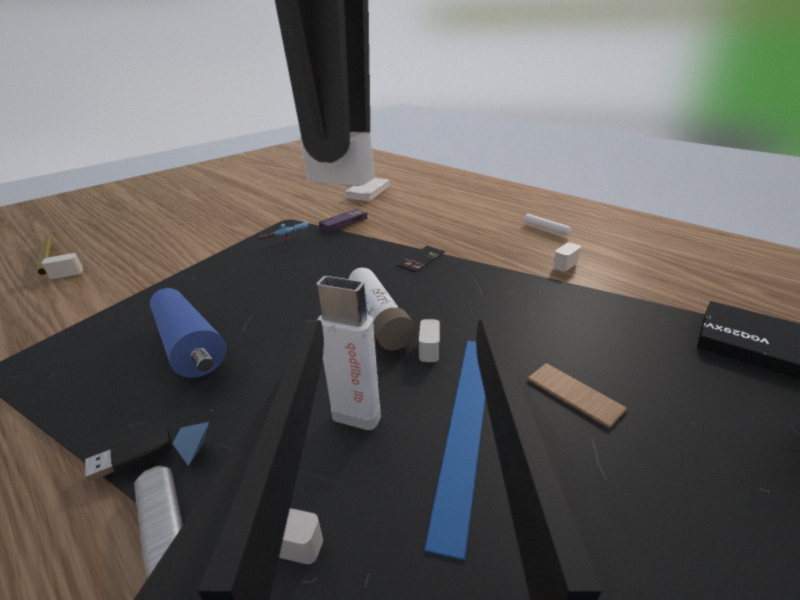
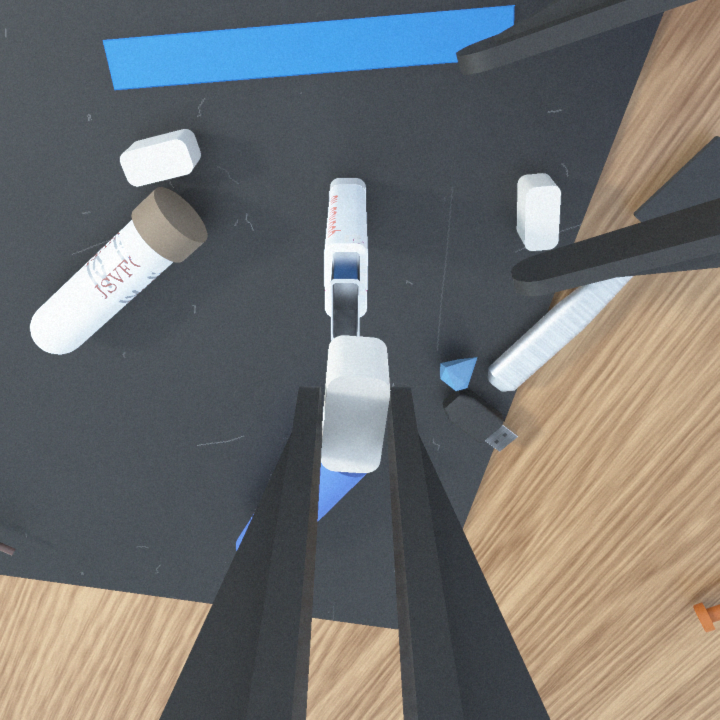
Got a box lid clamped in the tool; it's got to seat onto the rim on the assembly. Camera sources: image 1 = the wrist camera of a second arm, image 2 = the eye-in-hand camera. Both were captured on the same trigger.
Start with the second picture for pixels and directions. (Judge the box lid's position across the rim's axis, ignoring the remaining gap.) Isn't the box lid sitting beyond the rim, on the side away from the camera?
No

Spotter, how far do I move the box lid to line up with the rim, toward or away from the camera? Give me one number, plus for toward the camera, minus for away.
-7.3 mm

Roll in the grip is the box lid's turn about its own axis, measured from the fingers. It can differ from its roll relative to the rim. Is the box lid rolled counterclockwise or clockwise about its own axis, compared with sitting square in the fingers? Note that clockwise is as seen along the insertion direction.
clockwise

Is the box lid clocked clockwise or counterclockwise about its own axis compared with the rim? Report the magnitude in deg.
clockwise, 5°

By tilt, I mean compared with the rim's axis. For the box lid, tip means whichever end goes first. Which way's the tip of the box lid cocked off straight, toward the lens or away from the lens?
Toward

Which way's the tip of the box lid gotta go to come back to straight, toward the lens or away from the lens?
Away

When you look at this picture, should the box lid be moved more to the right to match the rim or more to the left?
left

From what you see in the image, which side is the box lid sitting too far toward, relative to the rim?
The right
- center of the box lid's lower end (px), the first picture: [341, 179]
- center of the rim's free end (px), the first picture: [340, 283]
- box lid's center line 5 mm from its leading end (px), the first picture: [339, 166]
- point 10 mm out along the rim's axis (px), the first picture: [338, 263]
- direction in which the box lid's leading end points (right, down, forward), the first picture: [0.07, 0.84, 0.54]
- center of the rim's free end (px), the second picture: [345, 311]
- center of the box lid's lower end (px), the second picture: [354, 382]
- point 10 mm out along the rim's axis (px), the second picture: [344, 328]
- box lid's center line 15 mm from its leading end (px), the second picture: [354, 424]
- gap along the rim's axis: 49.3 mm
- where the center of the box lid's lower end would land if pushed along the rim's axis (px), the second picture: [354, 289]
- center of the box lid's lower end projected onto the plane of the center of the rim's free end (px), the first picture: [352, 288]

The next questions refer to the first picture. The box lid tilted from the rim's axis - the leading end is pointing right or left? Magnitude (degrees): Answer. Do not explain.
right, 2°

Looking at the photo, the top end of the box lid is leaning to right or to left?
left
